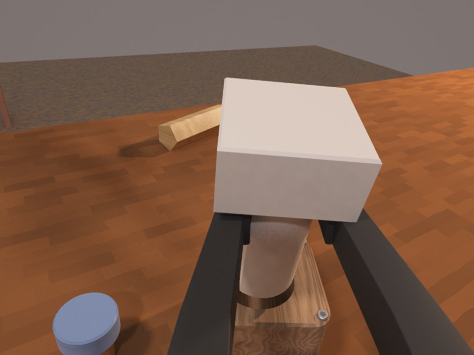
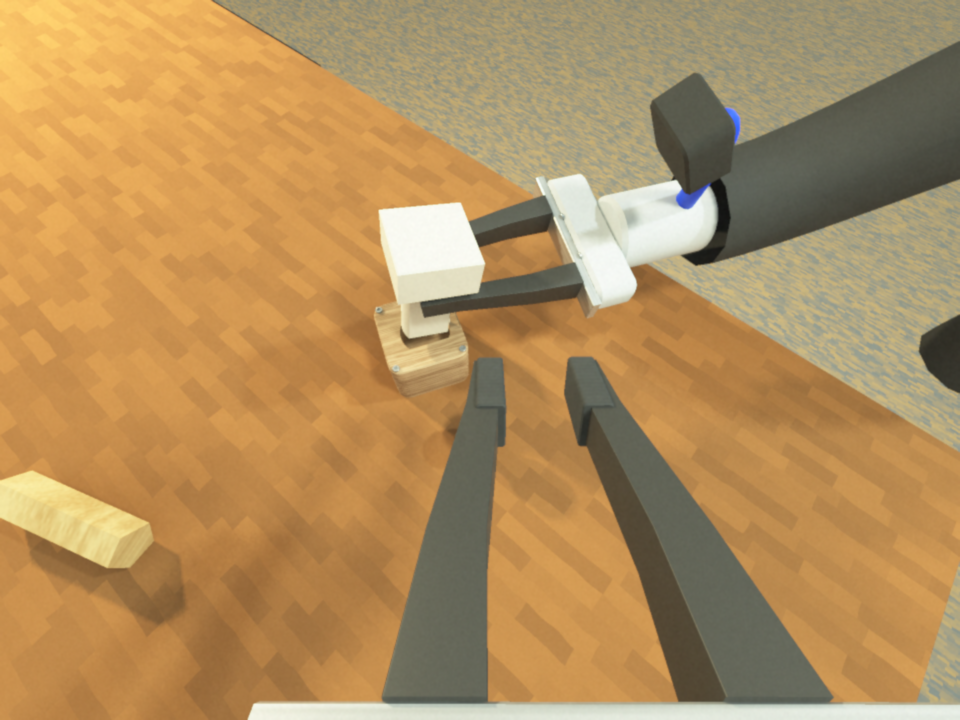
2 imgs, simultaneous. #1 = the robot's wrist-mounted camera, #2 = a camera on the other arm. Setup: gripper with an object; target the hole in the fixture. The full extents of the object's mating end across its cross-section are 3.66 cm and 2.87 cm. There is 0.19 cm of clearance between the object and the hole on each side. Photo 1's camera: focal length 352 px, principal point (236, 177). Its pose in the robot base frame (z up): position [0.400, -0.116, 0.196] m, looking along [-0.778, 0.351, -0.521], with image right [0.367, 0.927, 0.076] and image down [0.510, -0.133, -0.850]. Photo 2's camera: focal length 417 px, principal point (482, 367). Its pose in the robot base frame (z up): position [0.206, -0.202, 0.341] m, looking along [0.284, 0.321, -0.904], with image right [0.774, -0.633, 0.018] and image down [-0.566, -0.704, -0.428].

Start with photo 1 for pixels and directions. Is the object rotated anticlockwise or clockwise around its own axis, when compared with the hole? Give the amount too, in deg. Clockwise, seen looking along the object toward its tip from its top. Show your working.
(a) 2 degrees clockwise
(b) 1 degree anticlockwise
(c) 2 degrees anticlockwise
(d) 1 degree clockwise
Across its tip, its midline runs from (232, 264) to (286, 268)
Matched to the hole, that would run from (232, 265) to (286, 267)
So it's rolled about 2° clockwise
Answer: a

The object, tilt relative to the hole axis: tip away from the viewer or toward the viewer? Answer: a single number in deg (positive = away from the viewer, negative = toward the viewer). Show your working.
Tip at (259, 266)
50 mm back along its center line: (274, 198)
If it were straight, that would be at (271, 187)
The difference has a component of 8.9 px toward the viewer
At about 1.23 px/mm, that's 8.9 / 1.23 = 7.2 mm
Its top leans asin(7.2 / 50) = 8° that way, so its tip points away from the viewer
Answer: 8

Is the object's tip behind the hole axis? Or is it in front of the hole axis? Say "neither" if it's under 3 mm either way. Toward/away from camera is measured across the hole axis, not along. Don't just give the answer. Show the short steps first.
Photo 1: tip at (259, 266), hole at (257, 278)
Photo 2: tip at (425, 323), hole at (425, 330)
Let g be the gap along the axis, d the offset away from photo 1's camera, and s the offset to the right in photo 1
s ≈ 0.2 mm
In photo 1 it looks 5.9 mm out along the axis: 0.68 g + 0.73 d = 5.9
In photo 2 it looks 1.2 mm across the axis (right is positive): -1.0 d + 0.09 s = 1.2
Solving: g = 9.9 mm, d = -1.2 mm
Answer: neither

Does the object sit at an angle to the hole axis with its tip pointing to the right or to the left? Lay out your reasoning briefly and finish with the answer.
Tip at (259, 266)
50 mm back along its center line: (274, 198)
If it were straight, that would be at (271, 187)
The difference has a component of 4.0 px to the right
At about 2.26 px/mm, that's 4.0 / 2.26 = 1.8 mm
Its top leans asin(1.8 / 50) = 2° that way, so its tip points to the left
Answer: Left

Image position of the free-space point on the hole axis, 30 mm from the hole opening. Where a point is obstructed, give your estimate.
(263, 236)

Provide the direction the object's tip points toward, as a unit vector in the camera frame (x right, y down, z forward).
[-0.09, 0.76, 0.64]

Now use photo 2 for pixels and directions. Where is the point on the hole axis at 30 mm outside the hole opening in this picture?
(420, 310)

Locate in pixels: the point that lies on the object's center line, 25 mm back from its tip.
(426, 304)

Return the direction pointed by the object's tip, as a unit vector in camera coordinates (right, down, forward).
[-0.16, 0.47, 0.87]

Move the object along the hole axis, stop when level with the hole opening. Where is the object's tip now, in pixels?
(426, 330)

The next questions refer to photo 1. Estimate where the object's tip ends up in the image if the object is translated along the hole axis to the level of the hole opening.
(257, 279)

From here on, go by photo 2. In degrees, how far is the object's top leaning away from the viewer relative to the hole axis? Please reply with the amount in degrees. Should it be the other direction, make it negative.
1
